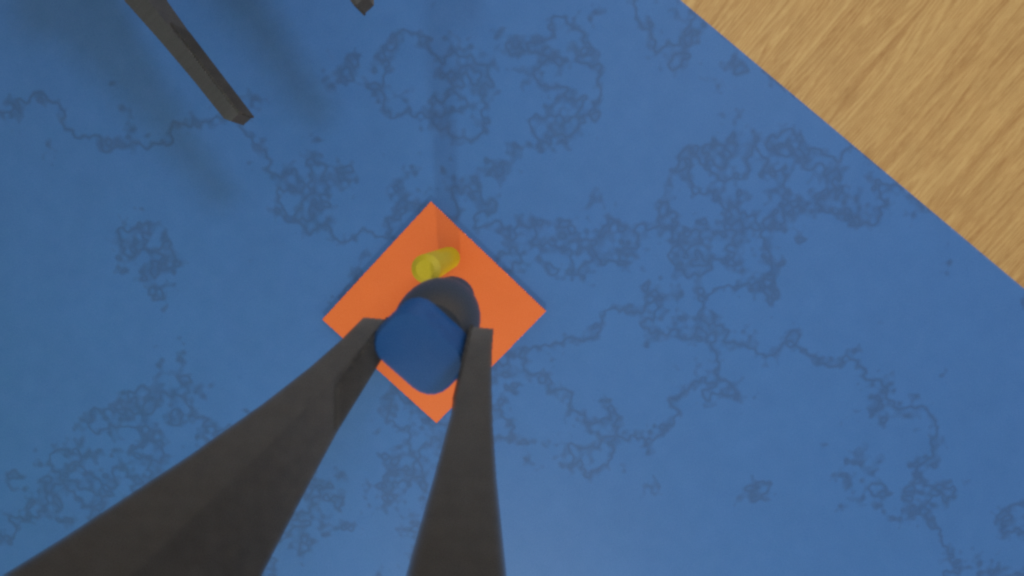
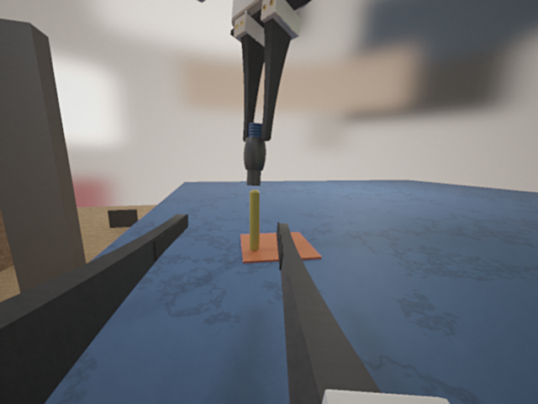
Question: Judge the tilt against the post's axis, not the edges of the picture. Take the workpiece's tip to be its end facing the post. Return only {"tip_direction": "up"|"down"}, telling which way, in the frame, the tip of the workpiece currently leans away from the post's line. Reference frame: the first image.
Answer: {"tip_direction": "up"}
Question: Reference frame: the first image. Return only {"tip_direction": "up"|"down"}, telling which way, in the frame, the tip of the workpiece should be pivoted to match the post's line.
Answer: {"tip_direction": "down"}
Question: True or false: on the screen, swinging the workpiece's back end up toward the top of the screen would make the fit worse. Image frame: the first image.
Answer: False
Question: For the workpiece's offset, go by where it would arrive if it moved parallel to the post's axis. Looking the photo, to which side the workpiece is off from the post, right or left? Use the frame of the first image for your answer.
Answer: Right
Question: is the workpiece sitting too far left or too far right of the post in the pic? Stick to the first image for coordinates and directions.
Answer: too far right
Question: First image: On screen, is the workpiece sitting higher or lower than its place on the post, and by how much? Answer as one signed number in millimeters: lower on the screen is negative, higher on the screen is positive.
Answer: -9.7 mm
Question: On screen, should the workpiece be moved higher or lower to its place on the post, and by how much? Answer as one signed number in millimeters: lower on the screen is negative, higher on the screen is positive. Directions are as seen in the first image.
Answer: +9.7 mm
